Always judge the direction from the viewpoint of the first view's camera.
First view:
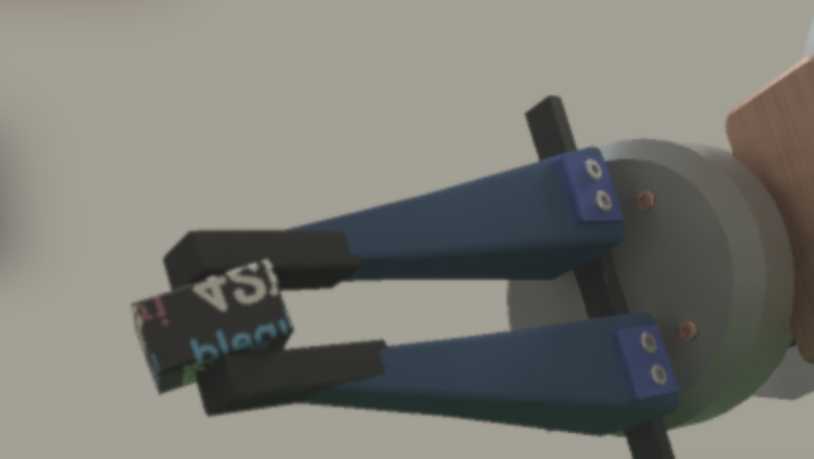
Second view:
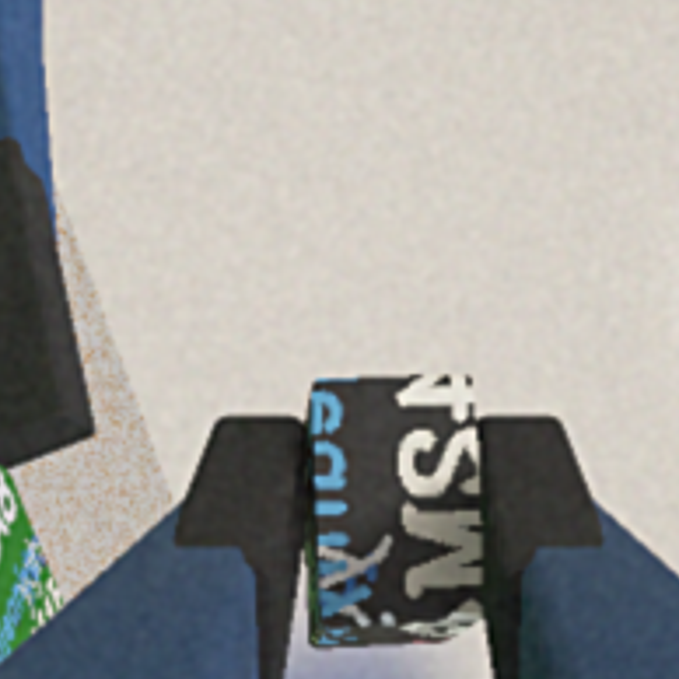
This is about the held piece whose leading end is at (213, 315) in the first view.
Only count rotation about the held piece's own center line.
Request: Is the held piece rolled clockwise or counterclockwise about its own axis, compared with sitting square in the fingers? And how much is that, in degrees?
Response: Counterclockwise, 5 degrees
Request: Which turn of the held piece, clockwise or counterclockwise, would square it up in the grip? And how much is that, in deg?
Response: Clockwise, 5 degrees
